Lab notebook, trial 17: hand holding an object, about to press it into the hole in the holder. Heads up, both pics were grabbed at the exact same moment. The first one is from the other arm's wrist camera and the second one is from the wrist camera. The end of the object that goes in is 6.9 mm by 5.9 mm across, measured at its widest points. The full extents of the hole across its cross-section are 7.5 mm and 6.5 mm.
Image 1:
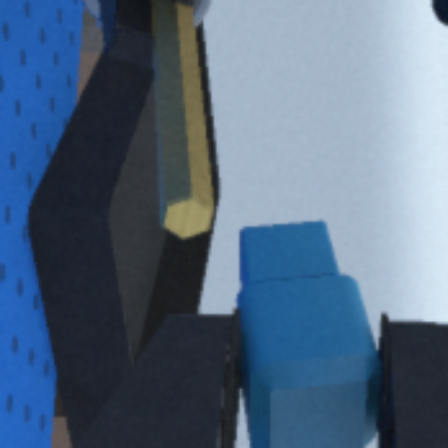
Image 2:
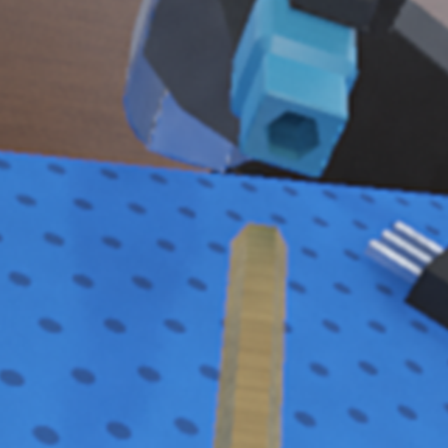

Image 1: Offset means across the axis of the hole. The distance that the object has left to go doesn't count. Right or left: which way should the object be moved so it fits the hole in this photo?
right
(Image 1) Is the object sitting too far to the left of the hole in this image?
Yes
